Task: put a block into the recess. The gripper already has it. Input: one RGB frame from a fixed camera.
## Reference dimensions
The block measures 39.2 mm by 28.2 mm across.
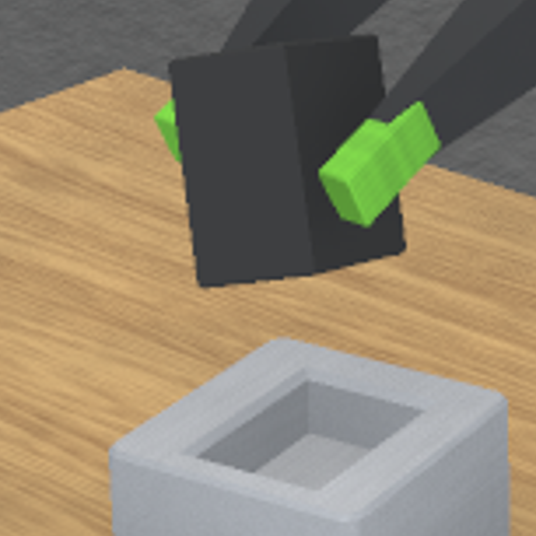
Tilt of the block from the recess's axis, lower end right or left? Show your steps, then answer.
Lower end at x=305, y=271
30 mm back along its center line: x=285, y=130
If it were straight, that would be at x=301, y=139
The difference has a component of 14.9 px left
At about 4.81 px/mm, that's 14.9 / 4.81 = 3.1 mm
Its top leans asin(3.1 / 30) = 6° that way, so its lower end points right
Answer: right
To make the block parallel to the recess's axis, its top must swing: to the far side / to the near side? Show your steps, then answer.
If it were straight, the block would be seen about 66° from end-on
It's seen about 87° from end-on
Its top leans 87 - 66 = 21° to the far side, so its lower end points to the near side
Answer: near side
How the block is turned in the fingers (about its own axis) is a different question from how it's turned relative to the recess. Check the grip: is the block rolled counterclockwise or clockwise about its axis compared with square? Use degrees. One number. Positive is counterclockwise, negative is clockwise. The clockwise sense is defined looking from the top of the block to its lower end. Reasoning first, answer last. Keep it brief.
Across its lower end, its midline runs from x=251, y=277 to x=359, y=264
Square in the fingers, that would run from x=261, y=275 to x=350, y=266
So it's rolled about 14° counterclockwise
Answer: +14
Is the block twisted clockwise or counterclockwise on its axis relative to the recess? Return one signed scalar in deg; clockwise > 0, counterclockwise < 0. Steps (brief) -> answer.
Across its lower end, its midline runs from x=251, y=277 to x=359, y=264
Matched to the recess, that would run from x=255, y=276 to x=355, y=265
So it's rolled about 6° counterclockwise
Answer: -6
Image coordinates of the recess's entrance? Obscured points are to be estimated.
x=310, y=426
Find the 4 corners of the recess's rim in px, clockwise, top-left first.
x=191, y=450, x=307, y=371, x=425, y=402, x=314, y=485
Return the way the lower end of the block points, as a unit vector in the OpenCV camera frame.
[0.14, 0.99, -0.04]
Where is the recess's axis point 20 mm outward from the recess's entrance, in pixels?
x=308, y=341
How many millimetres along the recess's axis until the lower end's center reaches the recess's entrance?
36.1 mm
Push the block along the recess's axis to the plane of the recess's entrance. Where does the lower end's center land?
x=309, y=424
